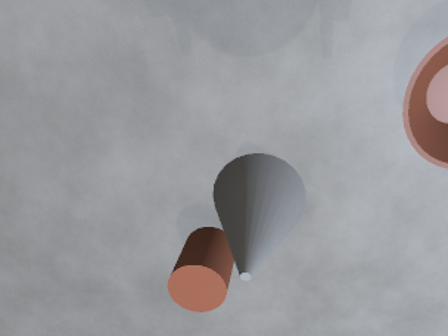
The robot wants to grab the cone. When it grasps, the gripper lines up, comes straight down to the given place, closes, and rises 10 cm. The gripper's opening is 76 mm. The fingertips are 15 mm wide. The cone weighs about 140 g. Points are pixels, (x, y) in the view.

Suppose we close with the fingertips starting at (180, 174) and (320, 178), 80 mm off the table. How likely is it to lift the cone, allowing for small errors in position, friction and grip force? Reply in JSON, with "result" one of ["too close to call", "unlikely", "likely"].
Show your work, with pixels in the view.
Way in: clear.
Between the pads: nothing. They close 32 mm to the side of it.
Answer: {"result": "unlikely"}
